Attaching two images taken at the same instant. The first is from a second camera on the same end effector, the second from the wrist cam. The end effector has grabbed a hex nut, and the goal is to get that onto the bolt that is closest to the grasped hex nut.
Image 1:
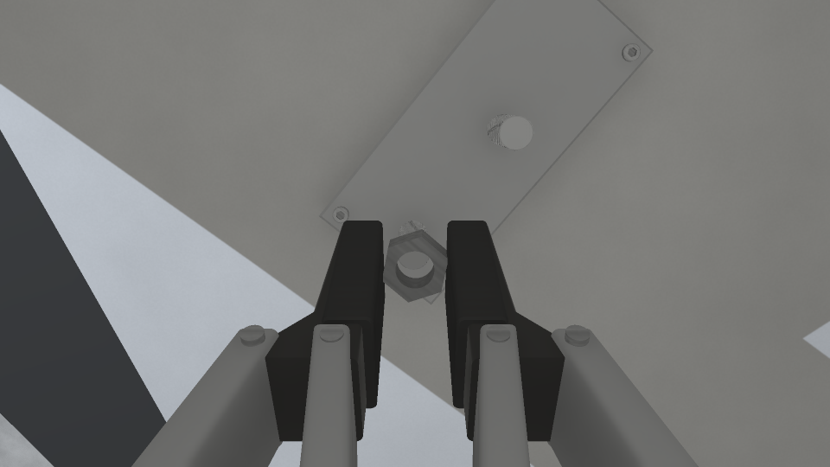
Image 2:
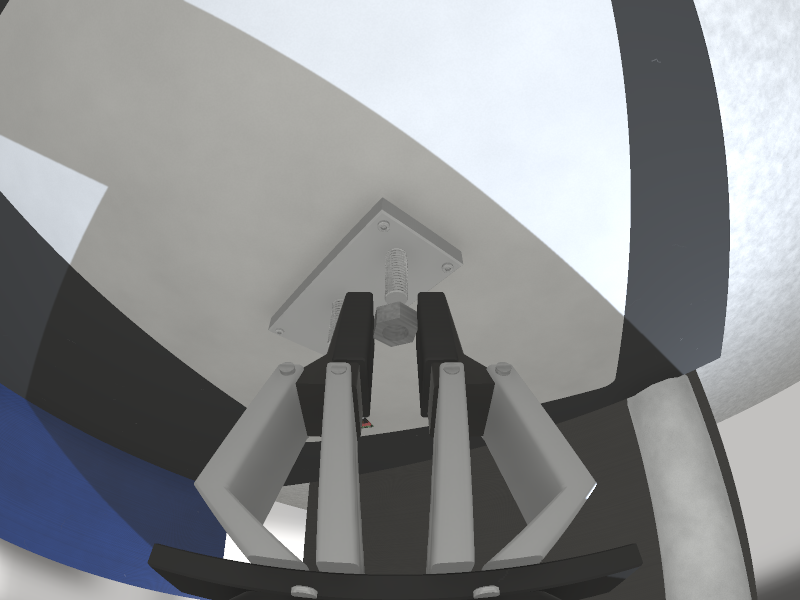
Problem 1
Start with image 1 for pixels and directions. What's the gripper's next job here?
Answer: Swing the hex nut's rear end 2° toward the top of the picture, pivoting on its leading end. Move the hex nut 0.6 mm to the left. Then guide it straight on.
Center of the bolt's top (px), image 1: [413, 254]
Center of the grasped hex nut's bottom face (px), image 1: [415, 260]
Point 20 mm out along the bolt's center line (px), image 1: [413, 273]
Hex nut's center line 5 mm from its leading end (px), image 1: [415, 266]
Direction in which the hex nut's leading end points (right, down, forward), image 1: [0.02, -0.25, 0.97]
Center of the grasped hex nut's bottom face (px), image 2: [394, 316]
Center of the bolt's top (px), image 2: [396, 299]
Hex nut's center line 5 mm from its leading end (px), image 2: [395, 326]
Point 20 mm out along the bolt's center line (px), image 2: [396, 338]
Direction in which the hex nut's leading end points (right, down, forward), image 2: [-0.02, -0.73, 0.68]
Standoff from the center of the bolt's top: 8.7 mm
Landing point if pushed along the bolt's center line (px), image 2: [395, 299]
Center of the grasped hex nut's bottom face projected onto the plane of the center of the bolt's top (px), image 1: [415, 252]
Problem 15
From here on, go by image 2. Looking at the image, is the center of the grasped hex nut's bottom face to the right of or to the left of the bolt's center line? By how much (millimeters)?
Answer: Left, 0.6 mm
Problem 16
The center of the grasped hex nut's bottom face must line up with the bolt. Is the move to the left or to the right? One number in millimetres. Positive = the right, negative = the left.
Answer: 0.6
